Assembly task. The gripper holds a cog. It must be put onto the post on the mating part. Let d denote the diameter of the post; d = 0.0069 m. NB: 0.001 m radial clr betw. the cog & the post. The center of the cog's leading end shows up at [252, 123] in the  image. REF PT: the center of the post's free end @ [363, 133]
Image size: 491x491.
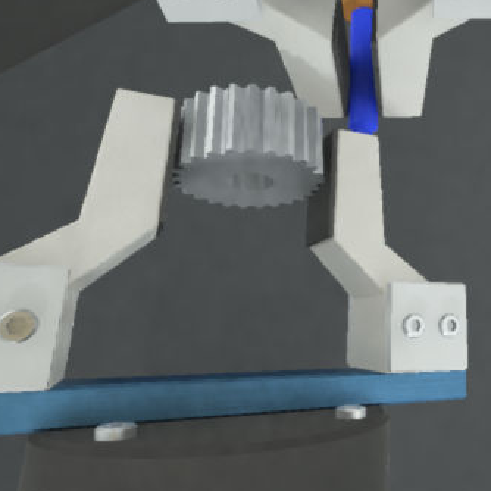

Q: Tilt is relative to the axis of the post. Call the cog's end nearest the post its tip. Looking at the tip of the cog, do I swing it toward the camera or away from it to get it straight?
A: Toward
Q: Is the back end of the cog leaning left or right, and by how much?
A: Right, 3°
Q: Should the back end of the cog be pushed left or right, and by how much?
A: Left, 3°
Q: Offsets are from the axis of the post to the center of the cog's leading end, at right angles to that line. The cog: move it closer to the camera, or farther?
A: Farther
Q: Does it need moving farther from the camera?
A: Yes.
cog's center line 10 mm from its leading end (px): [251, 166]
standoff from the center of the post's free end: 2.6 mm
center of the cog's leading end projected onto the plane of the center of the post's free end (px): [253, 111]
